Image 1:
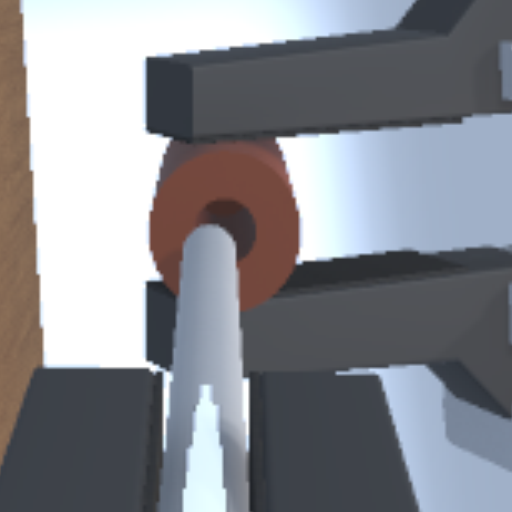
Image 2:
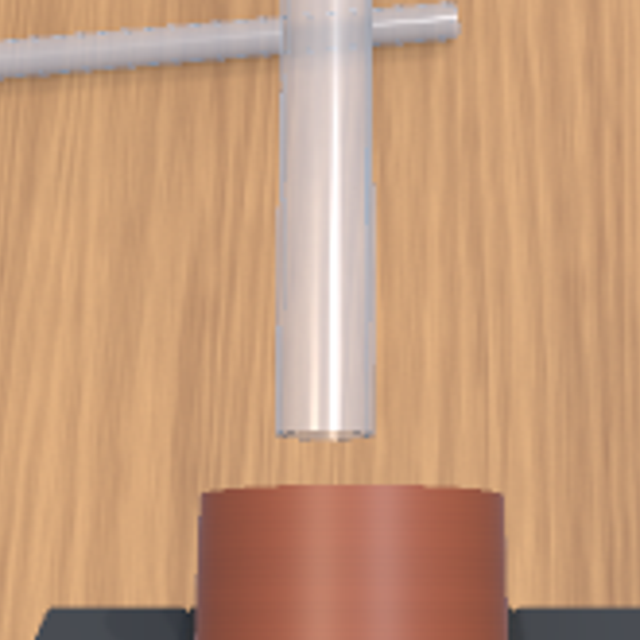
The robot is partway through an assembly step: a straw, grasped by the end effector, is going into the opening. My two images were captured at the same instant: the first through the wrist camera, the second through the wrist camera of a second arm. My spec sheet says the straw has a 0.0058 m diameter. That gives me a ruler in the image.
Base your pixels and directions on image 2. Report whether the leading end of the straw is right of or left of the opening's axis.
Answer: Left
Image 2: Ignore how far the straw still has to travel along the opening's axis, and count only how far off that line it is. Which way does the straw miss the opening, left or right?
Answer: left
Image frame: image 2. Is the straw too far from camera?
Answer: Yes
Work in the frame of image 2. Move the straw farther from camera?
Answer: No
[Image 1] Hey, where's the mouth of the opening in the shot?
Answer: [224, 231]
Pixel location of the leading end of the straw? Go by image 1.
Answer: [209, 252]
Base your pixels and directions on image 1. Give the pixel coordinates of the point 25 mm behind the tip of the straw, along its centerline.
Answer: [208, 306]
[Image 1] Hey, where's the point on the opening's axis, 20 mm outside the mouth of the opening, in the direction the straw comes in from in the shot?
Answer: [225, 269]
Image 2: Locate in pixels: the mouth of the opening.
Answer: [351, 496]
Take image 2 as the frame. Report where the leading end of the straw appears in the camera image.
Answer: [324, 435]
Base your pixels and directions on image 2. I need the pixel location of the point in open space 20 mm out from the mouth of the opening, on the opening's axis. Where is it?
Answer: [351, 139]
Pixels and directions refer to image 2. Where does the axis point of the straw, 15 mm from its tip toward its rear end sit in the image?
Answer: [326, 172]
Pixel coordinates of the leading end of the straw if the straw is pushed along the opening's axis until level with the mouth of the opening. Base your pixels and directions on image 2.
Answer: [324, 498]
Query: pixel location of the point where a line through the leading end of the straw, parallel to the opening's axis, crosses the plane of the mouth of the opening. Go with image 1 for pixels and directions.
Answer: [209, 246]
